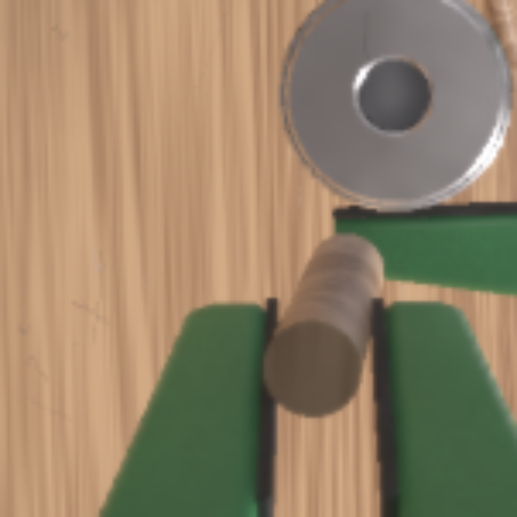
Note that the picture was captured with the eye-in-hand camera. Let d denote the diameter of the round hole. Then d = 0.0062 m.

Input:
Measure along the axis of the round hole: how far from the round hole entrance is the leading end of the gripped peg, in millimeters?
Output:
Hard to tell when looking along the axis: about 5 to 20 mm. A look from the side would help.
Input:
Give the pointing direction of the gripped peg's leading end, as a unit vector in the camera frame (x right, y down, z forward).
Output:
[0.08, -0.10, 0.99]
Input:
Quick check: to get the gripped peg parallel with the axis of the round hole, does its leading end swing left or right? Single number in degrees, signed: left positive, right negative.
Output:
2
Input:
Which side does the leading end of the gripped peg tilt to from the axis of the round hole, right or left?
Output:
right
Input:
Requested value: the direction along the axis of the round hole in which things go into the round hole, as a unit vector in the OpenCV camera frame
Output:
[0.05, -0.03, 1.00]
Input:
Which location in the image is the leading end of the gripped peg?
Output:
(345,271)
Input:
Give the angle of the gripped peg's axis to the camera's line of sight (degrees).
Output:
11 degrees
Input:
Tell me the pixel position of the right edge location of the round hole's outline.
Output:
(431,95)
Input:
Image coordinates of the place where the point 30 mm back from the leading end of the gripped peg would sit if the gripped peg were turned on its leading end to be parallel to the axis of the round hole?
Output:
(330,329)
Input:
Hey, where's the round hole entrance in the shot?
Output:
(394,95)
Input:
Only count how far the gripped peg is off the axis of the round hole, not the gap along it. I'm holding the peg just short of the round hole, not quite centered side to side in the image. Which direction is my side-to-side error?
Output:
Leftward.
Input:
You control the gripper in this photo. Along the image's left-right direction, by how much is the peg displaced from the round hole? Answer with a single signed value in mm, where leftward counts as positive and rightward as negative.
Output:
+3.8 mm
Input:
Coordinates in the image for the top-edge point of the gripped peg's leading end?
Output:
(345,233)
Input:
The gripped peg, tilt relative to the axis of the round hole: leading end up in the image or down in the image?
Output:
up
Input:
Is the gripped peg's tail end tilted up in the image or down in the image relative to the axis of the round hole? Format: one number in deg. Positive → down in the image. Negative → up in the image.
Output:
4
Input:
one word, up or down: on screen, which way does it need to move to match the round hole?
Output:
up
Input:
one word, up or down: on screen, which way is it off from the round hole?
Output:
down
